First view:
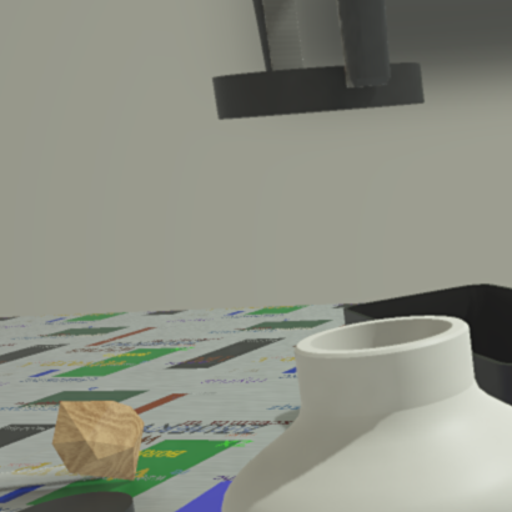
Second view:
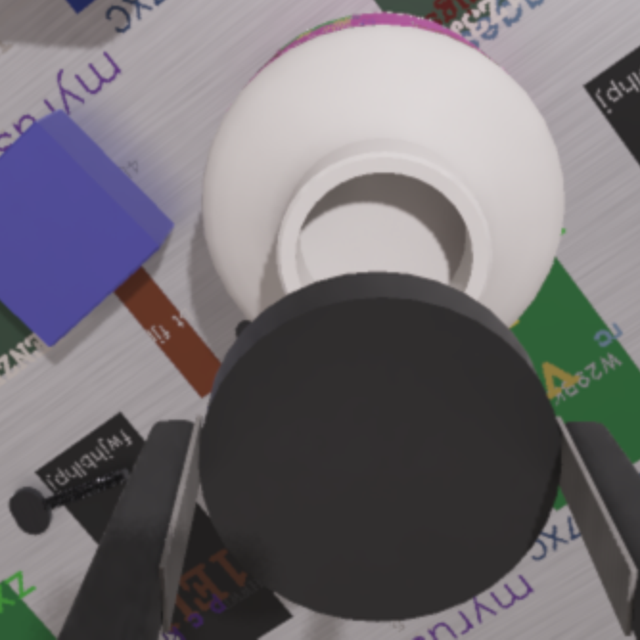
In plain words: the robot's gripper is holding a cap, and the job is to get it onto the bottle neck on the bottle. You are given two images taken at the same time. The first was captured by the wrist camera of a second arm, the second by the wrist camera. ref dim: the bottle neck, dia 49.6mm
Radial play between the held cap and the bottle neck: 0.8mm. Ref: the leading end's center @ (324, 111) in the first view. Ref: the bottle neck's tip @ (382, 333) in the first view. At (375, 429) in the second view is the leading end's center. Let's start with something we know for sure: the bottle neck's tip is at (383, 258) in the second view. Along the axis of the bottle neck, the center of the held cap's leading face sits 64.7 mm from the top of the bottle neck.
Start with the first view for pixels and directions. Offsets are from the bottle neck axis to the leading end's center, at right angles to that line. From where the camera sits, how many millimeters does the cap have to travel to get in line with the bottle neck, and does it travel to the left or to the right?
8.2 mm, to the right

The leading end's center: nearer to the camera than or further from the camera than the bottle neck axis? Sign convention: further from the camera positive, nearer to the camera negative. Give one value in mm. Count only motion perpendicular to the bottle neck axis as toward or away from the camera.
-0.4

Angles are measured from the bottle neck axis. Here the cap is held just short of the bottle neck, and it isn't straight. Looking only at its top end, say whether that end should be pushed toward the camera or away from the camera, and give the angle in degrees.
Away from the camera, 3°

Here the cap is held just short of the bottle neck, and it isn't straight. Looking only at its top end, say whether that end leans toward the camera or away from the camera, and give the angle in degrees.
Toward the camera, 3°
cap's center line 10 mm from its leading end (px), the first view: (319, 74)
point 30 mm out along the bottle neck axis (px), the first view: (369, 231)
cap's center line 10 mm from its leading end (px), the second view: (379, 463)
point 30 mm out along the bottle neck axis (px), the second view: (386, 306)
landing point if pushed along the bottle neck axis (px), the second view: (371, 290)
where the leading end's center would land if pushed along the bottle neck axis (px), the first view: (353, 337)
